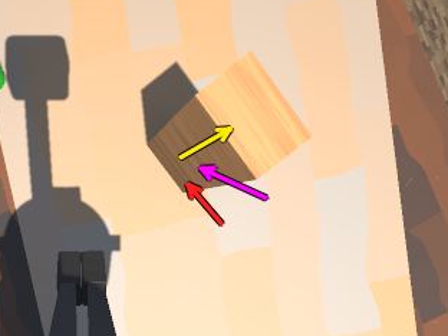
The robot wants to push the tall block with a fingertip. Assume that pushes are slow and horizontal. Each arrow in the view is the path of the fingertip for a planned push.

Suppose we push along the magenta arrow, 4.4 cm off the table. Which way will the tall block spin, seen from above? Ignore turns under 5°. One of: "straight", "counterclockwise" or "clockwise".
clockwise
